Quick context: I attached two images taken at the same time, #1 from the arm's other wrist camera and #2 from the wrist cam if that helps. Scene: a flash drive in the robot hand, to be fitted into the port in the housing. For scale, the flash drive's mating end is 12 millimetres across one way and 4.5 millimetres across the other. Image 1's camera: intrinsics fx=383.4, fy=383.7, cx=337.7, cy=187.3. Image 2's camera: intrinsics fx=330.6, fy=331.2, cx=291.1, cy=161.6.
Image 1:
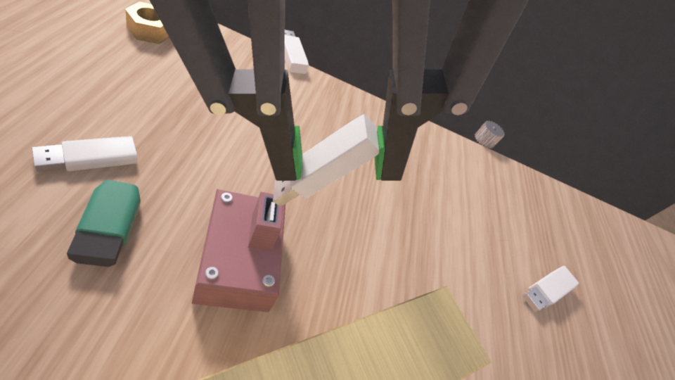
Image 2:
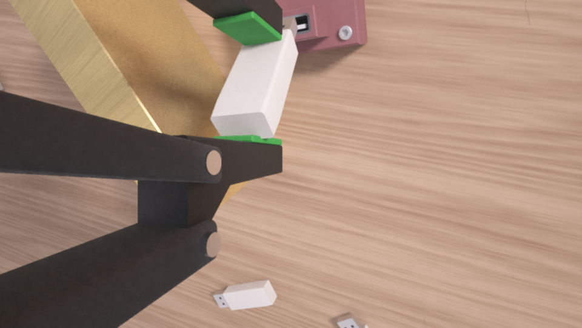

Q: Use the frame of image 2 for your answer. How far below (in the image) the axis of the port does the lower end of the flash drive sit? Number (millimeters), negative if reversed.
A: 0
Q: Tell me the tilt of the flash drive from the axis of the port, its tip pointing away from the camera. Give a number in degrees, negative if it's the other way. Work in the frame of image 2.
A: 9
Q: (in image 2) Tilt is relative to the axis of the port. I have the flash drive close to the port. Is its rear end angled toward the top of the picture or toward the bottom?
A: Bottom
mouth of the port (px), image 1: (270, 209)
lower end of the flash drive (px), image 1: (277, 193)
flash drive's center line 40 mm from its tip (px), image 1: (353, 145)
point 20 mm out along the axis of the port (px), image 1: (282, 182)
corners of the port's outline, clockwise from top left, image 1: (266, 197), (277, 199), (275, 222), (263, 220)
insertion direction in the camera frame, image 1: [-0.35, 0.60, 0.72]
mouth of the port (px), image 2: (292, 25)
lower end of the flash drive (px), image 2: (279, 25)
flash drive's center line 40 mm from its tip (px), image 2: (250, 103)
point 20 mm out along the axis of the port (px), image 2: (270, 25)
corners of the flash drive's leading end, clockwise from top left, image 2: (261, 22), (294, 16), (298, 28), (265, 34)
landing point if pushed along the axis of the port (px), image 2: (291, 25)
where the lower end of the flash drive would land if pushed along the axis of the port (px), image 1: (270, 209)
